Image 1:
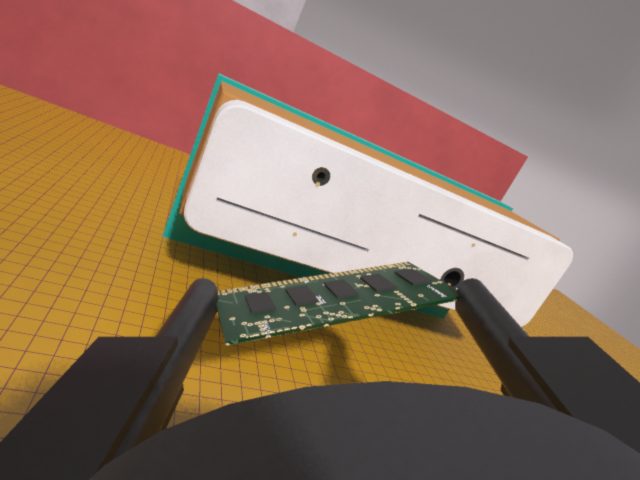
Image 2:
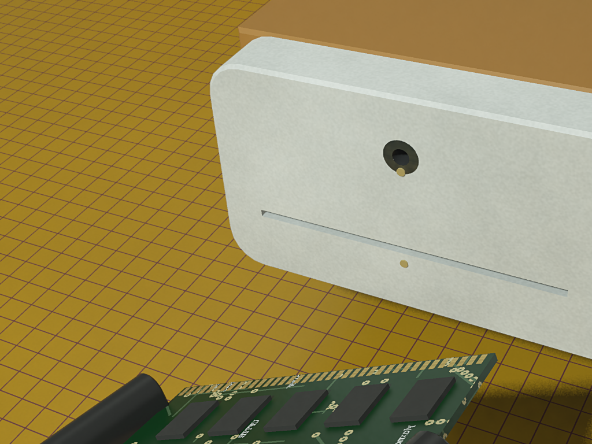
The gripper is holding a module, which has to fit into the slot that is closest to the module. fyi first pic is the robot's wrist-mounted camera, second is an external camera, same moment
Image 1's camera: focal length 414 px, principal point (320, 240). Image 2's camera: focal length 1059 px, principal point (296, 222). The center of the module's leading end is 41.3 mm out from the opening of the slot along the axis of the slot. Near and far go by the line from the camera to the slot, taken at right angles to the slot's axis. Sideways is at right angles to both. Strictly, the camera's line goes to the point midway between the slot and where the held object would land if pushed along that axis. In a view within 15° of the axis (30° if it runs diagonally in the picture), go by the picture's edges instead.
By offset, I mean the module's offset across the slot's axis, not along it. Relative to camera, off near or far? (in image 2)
Far

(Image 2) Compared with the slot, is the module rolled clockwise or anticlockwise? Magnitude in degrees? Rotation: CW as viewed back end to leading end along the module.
Anticlockwise, 24°

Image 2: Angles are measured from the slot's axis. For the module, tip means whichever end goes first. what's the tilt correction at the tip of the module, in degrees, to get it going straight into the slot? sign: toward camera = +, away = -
+11°

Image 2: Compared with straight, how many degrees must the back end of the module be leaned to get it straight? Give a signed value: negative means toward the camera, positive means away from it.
+11°
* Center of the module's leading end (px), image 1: (318, 277)
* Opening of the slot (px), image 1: (298, 226)
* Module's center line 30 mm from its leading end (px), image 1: (348, 309)
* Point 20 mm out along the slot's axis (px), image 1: (306, 245)
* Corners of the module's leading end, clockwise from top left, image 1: (218, 290), (404, 261), (404, 265), (218, 294)
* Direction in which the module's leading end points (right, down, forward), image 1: [-0.32, -0.25, 0.91]
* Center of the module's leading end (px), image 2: (326, 374)
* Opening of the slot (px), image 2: (403, 250)
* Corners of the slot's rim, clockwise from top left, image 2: (265, 210), (561, 288), (561, 295), (266, 217)
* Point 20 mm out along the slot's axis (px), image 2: (365, 301)
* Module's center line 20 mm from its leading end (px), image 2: (279, 426)
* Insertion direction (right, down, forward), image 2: [0.49, -0.55, 0.68]
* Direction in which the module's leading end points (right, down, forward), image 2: [0.48, -0.38, 0.79]
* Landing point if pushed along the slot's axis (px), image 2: (409, 260)
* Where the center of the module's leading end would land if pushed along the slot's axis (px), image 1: (298, 232)

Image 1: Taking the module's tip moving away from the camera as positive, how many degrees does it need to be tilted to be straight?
-7°

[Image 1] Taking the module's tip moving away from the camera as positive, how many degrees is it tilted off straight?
7°
